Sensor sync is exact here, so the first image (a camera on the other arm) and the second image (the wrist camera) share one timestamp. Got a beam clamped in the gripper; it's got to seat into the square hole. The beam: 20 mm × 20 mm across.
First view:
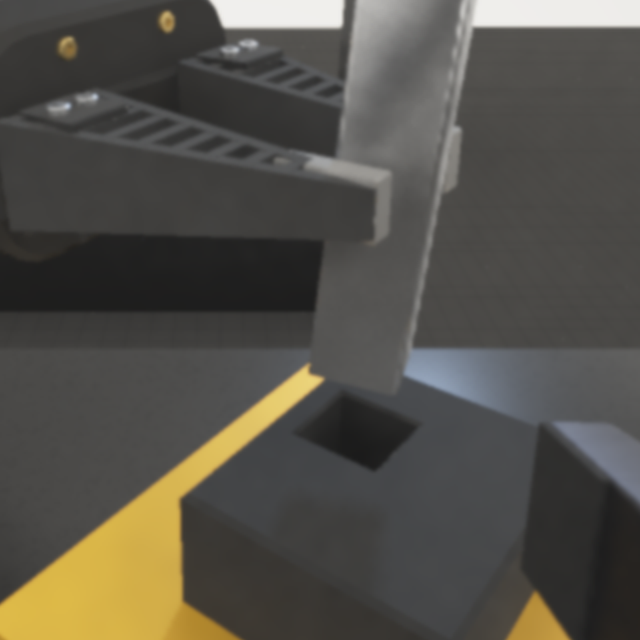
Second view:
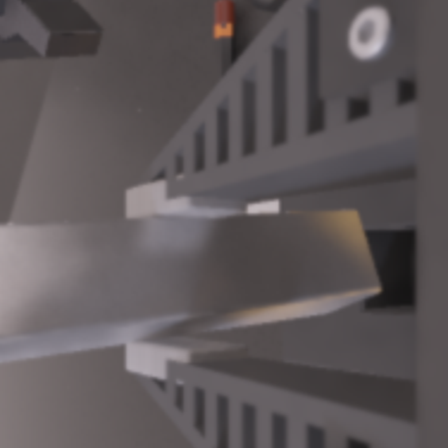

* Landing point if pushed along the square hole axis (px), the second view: [394, 261]
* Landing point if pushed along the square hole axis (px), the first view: [353, 432]
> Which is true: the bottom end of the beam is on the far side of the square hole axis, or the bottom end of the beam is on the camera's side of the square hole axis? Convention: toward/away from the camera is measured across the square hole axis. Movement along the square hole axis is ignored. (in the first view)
Camera's side
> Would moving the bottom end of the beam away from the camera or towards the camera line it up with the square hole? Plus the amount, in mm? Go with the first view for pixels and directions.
Away, 1.7 mm
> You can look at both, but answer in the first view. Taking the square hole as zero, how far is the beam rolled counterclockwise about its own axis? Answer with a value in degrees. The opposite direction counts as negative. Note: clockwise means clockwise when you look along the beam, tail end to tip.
18
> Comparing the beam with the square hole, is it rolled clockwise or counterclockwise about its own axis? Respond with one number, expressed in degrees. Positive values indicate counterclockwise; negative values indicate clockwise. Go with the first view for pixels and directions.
18
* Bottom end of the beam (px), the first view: [359, 363]
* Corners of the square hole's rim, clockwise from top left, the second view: [360, 229], [431, 223], [433, 313], [362, 309]
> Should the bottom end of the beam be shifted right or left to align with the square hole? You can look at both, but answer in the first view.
Right
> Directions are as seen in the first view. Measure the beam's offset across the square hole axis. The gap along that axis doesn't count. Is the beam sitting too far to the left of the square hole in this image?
Yes
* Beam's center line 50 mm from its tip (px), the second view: [147, 282]
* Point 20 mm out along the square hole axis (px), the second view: [337, 271]
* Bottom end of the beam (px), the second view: [338, 263]
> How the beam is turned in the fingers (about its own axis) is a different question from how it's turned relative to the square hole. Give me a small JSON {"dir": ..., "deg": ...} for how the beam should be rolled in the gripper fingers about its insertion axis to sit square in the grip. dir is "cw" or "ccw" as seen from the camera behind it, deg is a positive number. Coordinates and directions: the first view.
{"dir": "cw", "deg": 18}
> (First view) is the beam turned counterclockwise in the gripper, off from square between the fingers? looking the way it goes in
yes
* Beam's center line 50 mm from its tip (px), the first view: [393, 152]
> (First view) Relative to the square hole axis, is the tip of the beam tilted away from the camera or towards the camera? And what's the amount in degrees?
Towards, 2 degrees
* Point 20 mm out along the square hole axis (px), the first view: [364, 357]
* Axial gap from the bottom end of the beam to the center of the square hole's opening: 19.5 mm
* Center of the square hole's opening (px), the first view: [357, 428]
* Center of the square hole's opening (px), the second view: [394, 269]
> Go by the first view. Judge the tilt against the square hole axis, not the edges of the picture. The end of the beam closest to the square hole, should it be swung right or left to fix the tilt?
It should be swung right.
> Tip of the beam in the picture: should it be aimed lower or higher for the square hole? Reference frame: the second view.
lower
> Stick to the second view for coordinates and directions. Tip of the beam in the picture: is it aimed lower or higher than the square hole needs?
higher
